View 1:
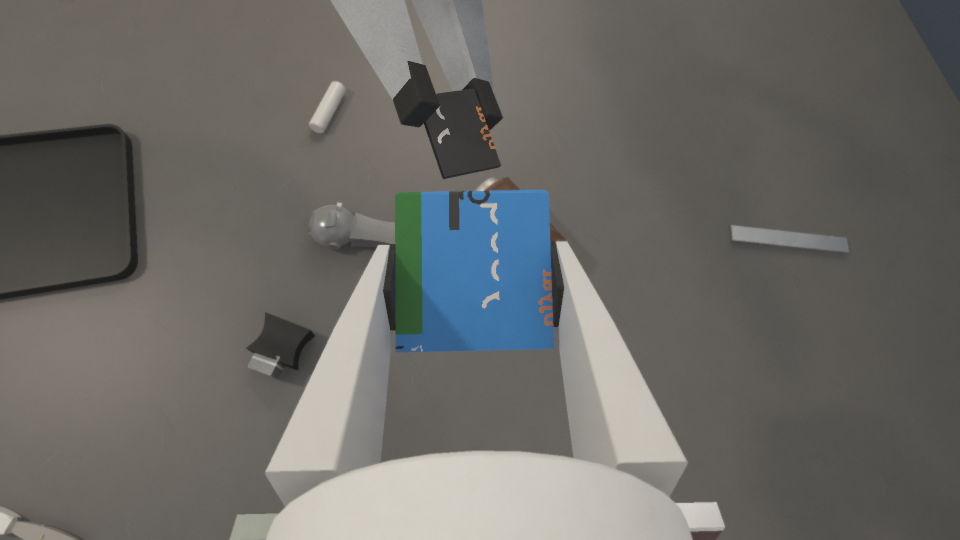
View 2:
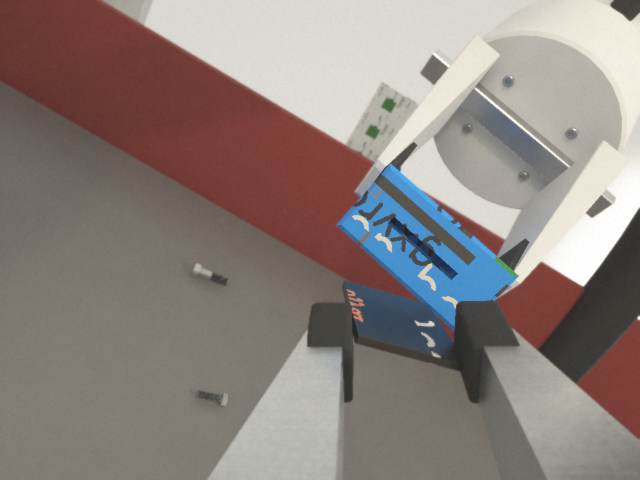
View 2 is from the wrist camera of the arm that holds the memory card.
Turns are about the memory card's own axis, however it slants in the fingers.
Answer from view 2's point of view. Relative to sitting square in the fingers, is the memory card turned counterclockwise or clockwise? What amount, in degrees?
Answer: Clockwise, 20°

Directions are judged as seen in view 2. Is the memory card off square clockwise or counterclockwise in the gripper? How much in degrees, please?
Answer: Clockwise, 20°

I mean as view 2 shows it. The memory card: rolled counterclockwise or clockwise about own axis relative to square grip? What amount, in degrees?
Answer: Clockwise, 20°
